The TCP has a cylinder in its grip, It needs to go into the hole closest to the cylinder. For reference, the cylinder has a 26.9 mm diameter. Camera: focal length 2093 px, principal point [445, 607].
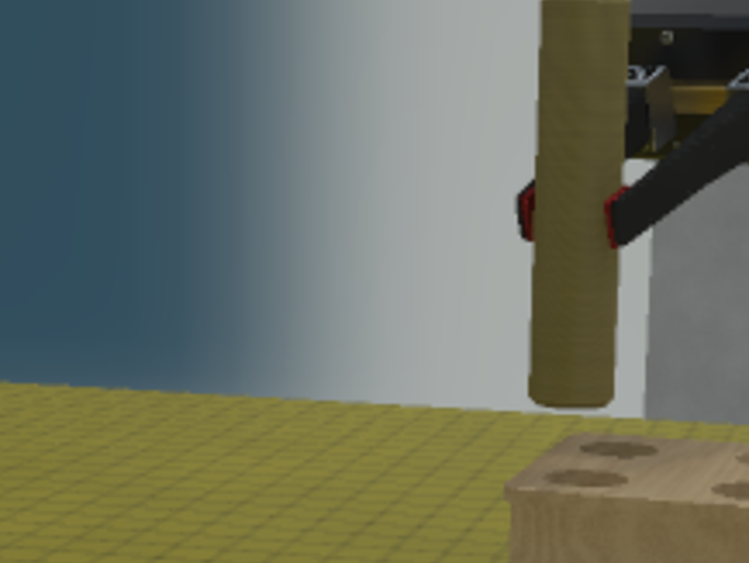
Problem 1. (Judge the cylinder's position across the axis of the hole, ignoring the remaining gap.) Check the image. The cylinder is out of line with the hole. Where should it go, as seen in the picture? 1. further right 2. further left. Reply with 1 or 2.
1
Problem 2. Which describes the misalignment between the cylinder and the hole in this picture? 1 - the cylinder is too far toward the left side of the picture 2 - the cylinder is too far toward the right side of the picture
1
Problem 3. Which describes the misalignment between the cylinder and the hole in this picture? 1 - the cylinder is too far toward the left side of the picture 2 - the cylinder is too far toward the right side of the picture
1
